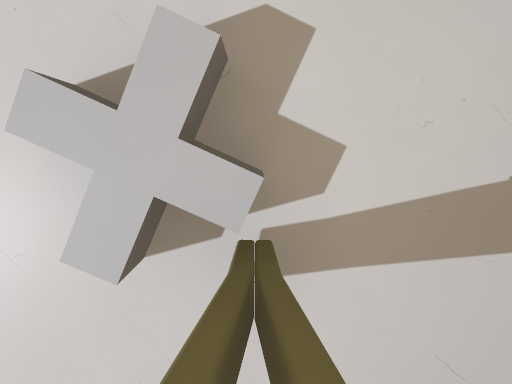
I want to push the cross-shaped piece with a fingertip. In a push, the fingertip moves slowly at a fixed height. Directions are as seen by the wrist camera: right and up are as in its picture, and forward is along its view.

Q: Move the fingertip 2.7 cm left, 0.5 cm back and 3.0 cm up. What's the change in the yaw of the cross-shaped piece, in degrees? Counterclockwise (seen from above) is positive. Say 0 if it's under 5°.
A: 14

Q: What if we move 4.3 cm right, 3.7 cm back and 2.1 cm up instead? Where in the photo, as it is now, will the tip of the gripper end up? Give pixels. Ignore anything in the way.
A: (404, 218)
